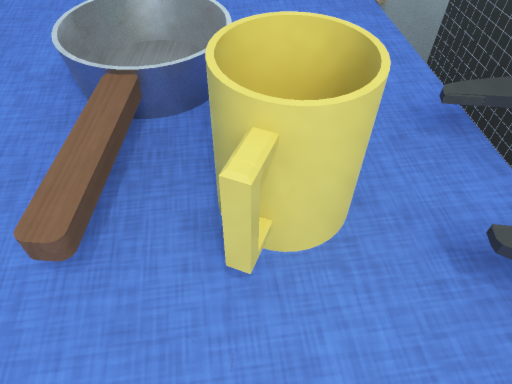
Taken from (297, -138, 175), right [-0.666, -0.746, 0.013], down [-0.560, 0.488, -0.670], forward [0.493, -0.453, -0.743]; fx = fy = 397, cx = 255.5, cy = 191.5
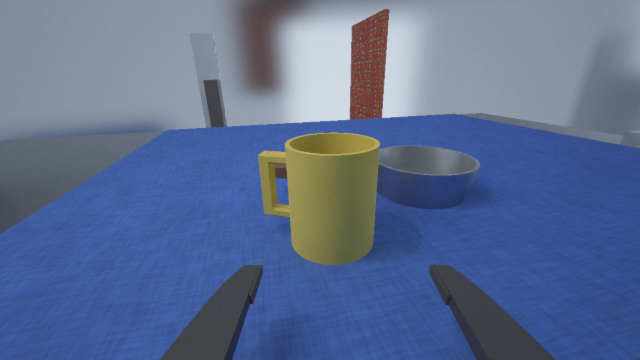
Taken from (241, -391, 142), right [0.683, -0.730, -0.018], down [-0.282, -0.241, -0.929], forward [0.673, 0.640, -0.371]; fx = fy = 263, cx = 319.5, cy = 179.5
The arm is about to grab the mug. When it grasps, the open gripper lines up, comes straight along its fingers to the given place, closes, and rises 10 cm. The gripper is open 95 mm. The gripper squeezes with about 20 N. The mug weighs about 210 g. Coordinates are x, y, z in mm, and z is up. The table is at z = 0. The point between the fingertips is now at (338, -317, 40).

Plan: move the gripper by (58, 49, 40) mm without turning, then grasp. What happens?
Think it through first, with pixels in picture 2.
Open fingertips: (281, 161) and (403, 160)
Their height above the table: 80 mm
Way in: clear.
The fingers overlap it by 26 mm from their tips.
Width at the pads: 69 mm
Once gripped, the pads press on it about 20° from head-on.
Weight: about 210 g
Center of mass: (325, 199)
The pads can hold that.
Answer: It's held firmly, and lifts cleanly.

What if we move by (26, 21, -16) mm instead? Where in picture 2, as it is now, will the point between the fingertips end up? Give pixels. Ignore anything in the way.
(344, 254)

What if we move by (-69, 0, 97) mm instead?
(188, 100)

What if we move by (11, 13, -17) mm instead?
(339, 271)

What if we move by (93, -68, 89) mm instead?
(561, 99)

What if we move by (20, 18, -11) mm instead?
(342, 254)

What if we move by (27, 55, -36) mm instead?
(312, 256)

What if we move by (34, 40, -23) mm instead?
(331, 246)

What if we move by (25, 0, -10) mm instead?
(368, 261)
